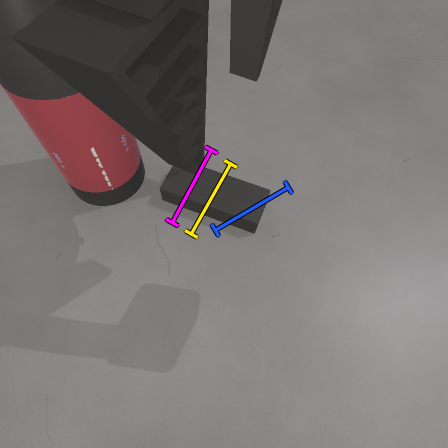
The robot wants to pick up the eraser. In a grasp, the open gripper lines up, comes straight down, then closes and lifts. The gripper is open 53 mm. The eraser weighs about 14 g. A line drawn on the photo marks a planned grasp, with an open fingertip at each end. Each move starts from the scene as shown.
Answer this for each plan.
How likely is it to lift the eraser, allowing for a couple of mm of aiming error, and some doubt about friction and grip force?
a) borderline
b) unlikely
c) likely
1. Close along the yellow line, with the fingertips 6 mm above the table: c
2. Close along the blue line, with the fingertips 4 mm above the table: c
